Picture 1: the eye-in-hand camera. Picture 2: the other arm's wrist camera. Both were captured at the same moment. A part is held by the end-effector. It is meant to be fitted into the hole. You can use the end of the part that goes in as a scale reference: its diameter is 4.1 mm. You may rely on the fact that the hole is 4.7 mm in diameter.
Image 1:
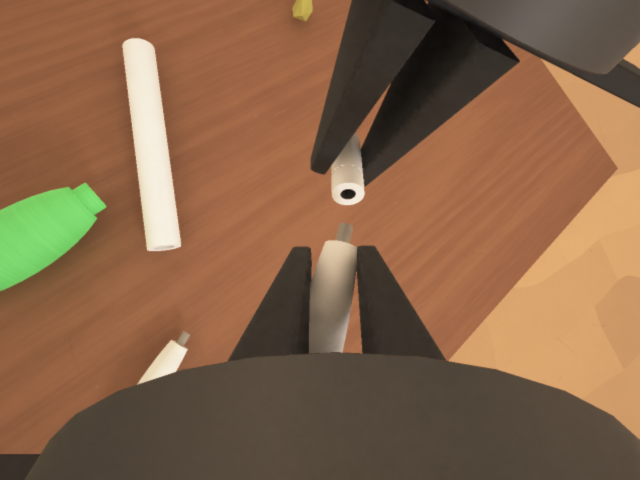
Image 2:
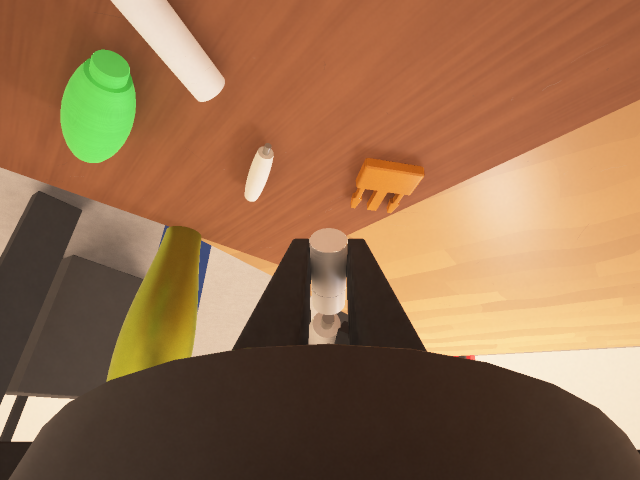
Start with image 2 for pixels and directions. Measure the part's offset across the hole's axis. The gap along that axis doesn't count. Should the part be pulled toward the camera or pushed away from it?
pulled
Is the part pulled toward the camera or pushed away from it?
pushed
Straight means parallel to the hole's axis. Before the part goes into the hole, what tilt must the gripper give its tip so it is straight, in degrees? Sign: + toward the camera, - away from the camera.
-21°
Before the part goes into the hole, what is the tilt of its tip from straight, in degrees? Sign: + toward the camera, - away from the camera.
+21°
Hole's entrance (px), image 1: (348, 194)
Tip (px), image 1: (346, 225)
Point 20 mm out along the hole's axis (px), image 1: (350, 250)
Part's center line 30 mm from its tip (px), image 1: (321, 331)
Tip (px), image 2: (328, 318)
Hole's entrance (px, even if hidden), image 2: (328, 301)
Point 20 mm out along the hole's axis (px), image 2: (328, 341)
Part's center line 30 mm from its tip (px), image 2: (321, 339)
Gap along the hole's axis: 0.0103 m
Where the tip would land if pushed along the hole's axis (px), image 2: (328, 296)
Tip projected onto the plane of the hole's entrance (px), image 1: (345, 198)
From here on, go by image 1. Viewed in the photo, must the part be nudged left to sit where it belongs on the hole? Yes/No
No
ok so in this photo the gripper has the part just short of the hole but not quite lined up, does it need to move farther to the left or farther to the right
farther to the right
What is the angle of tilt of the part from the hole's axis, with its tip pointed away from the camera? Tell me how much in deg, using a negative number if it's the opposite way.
-17
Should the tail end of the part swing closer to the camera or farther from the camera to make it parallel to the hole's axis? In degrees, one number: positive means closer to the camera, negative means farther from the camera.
17
